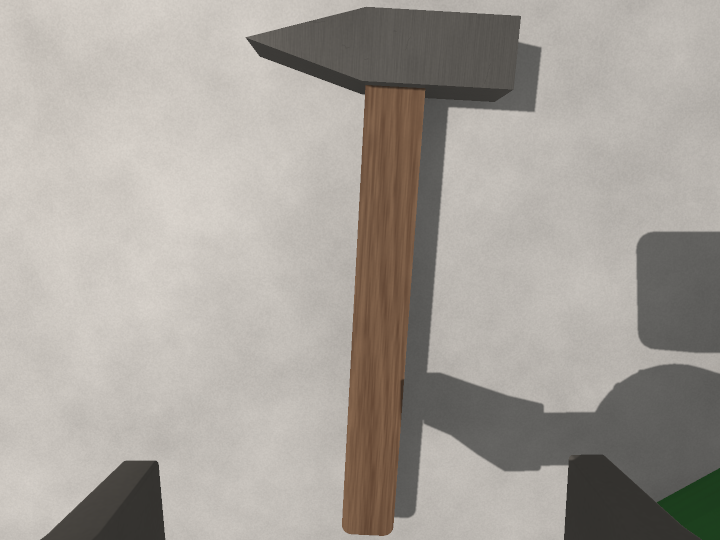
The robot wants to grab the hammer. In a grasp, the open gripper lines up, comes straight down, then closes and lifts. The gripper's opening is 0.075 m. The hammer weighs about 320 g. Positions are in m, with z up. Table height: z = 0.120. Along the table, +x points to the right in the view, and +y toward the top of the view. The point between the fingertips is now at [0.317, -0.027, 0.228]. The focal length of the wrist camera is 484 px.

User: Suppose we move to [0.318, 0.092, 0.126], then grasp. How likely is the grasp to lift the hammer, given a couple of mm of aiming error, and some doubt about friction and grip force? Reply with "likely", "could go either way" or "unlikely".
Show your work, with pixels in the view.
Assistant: Open fingertips: [259, 20] and [470, 17]
Their height above the table: 0.006 m
Way in: a finger hits the hammer at [482, 33].
Answer: unlikely

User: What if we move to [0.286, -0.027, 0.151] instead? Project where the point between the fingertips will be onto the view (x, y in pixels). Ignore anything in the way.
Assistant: [272, 363]

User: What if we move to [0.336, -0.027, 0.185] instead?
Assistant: [430, 407]
